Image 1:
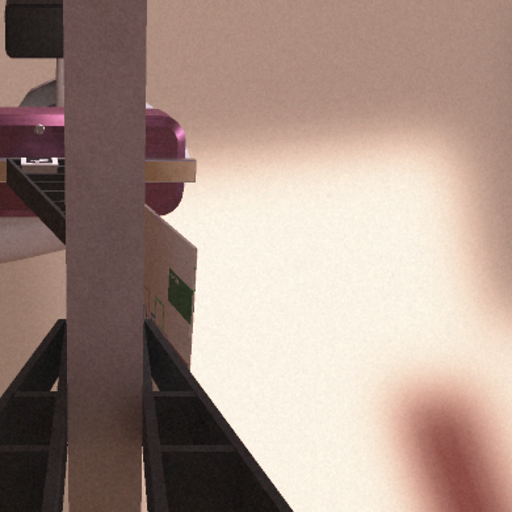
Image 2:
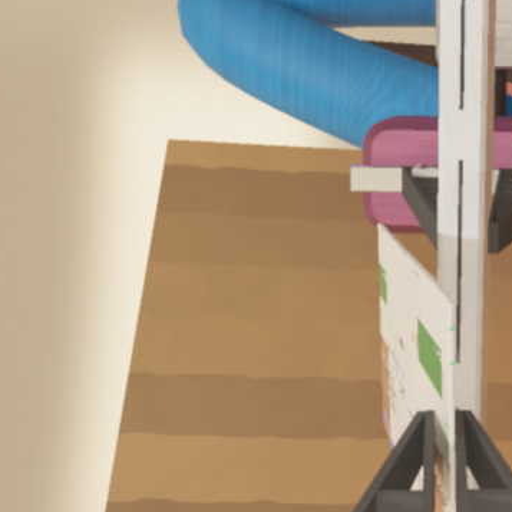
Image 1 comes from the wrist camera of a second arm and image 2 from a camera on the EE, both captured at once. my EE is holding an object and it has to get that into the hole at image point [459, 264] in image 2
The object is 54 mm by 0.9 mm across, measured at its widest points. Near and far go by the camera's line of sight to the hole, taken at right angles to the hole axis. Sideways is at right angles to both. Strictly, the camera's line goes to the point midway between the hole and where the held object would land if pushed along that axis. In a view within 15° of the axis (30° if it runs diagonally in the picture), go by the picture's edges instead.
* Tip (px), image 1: (189, 355)
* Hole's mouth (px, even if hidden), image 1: (105, 290)
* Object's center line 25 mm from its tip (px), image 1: (152, 310)
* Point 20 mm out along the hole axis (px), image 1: (105, 261)
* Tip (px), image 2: (382, 324)
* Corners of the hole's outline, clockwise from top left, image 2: (458, 163), (463, 163), (460, 359), (455, 359)
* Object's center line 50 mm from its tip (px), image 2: (415, 387)
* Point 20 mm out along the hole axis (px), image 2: (452, 283)
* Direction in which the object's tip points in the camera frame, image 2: [-0.20, -0.15, 0.97]
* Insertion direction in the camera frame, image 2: [0.10, -0.20, 0.98]
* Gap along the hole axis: 1 mm
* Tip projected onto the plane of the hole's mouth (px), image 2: (383, 323)
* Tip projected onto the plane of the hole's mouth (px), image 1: (190, 357)
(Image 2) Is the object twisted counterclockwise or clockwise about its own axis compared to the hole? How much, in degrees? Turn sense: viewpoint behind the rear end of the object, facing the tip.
Counterclockwise, 1 degree
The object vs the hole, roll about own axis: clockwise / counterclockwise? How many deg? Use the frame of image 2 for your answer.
Counterclockwise, 1 degree
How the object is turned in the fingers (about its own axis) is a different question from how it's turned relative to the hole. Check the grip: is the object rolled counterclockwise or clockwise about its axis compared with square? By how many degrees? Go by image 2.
0 degrees
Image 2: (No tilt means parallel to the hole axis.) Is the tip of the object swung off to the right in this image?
No.
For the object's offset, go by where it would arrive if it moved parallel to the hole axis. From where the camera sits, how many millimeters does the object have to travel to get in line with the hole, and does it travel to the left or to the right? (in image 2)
12 mm, to the right
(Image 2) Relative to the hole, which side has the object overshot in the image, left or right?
Left
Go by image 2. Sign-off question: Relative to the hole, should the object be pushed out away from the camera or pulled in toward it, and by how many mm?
In toward the camera, 23 mm
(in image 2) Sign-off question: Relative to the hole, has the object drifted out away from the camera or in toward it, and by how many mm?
Out away from the camera, 23 mm
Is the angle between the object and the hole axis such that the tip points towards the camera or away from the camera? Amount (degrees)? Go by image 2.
Away, 9 degrees
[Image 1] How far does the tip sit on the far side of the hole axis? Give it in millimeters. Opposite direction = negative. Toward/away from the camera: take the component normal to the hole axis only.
19
